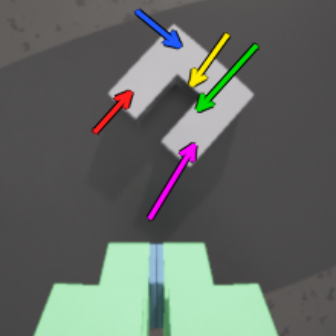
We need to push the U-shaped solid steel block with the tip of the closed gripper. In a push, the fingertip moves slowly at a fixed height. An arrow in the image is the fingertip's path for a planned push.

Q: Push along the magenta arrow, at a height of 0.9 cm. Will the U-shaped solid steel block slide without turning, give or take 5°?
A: No.
